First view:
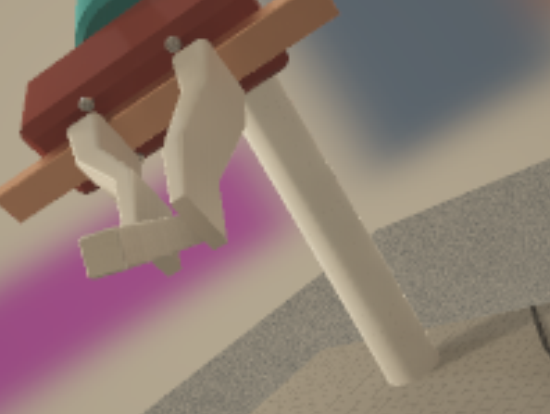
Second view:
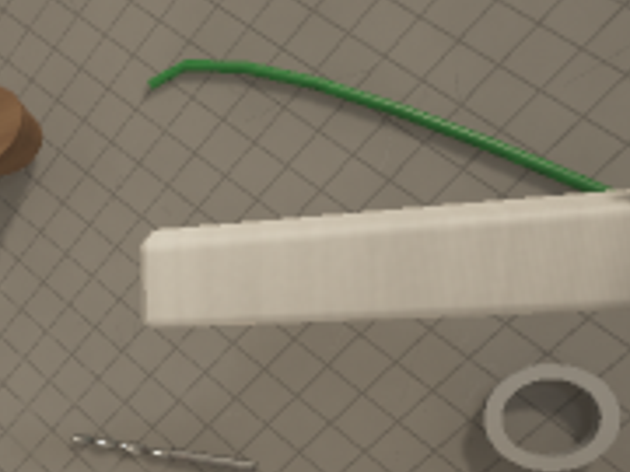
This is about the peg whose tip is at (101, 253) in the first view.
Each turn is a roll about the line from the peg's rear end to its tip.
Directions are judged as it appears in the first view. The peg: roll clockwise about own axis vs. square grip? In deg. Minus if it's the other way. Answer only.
+13.4

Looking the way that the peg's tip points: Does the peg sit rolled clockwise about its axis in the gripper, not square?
no

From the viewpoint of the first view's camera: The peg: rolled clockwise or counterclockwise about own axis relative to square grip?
clockwise

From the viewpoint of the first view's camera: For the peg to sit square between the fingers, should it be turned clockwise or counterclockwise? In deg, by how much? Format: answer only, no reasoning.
13.4° counterclockwise
